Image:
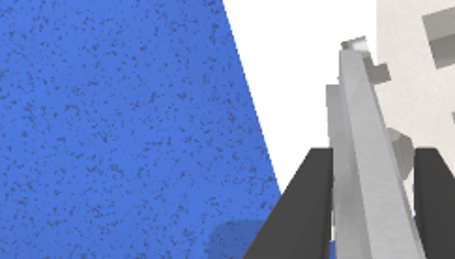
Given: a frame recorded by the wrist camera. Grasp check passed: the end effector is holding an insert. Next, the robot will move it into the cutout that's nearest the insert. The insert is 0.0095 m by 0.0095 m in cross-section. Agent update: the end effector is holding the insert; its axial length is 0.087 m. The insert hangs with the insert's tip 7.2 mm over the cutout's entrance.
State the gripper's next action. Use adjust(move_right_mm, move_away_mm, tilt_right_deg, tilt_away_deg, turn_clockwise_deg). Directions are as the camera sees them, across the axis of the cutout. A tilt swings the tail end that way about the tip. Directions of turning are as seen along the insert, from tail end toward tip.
adjust(2.2, 0.3, -3, 3, -16)
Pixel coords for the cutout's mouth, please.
(359, 63)
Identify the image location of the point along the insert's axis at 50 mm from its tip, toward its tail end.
(369, 177)
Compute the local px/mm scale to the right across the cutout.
4.8
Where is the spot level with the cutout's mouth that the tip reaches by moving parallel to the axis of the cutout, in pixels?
(349, 62)
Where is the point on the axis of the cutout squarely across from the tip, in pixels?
(360, 74)
